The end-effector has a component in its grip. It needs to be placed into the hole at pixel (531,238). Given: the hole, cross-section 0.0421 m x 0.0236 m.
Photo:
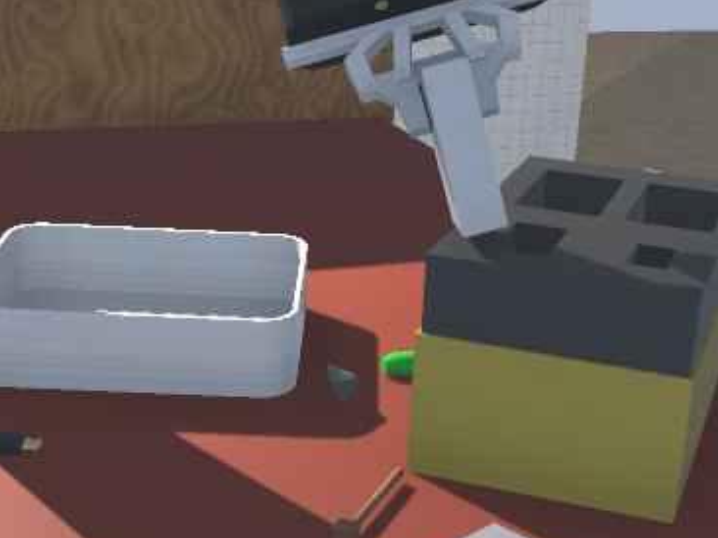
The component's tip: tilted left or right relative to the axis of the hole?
right
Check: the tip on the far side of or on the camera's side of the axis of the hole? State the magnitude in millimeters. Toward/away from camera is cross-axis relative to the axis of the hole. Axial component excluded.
Hard to tell from this view: somewhere between 9 mm to the camera's side and 3 mm to the far side. I'd look again from closer, or from another side.
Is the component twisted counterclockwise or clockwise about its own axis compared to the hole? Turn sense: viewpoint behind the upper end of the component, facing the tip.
counterclockwise
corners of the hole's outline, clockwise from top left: (516, 221), (568, 229), (547, 256), (492, 248)
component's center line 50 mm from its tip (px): (451, 109)
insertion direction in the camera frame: [-0.06, 0.92, 0.39]
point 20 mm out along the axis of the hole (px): (535, 193)
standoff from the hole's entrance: 6 mm
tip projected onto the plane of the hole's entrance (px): (478, 238)
